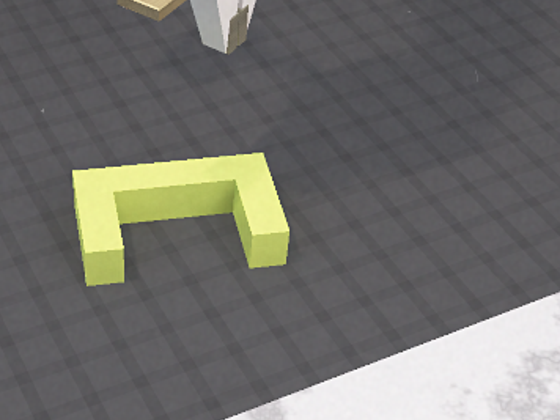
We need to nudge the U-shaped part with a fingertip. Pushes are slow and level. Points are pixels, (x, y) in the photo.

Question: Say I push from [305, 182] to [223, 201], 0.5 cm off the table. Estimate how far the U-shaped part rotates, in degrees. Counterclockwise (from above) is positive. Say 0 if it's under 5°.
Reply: 0
